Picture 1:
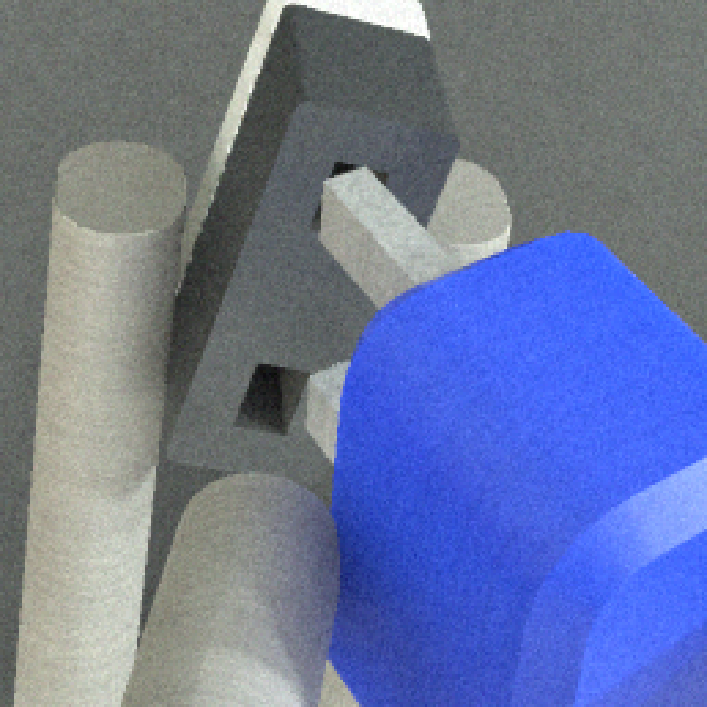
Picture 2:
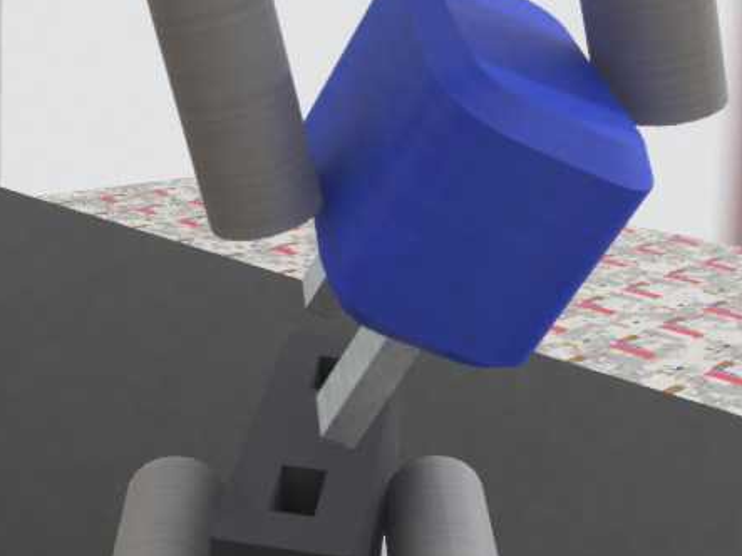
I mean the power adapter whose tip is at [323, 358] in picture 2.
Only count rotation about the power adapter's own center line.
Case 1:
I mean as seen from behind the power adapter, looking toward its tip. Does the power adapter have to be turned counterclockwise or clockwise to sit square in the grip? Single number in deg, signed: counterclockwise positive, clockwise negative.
+7
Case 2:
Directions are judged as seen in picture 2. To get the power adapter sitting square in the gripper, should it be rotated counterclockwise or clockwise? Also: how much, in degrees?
counterclockwise, 7 degrees
